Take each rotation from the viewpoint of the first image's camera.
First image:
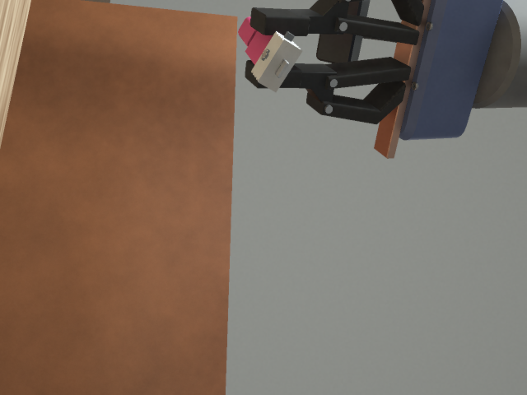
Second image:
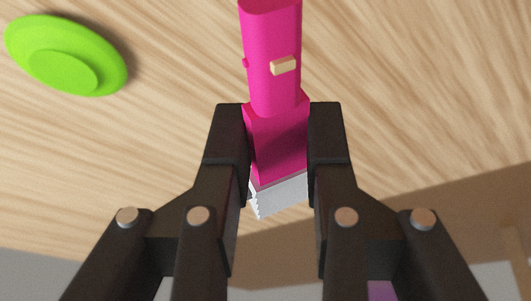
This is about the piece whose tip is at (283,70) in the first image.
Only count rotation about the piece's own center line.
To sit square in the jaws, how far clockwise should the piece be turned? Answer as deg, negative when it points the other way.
-26
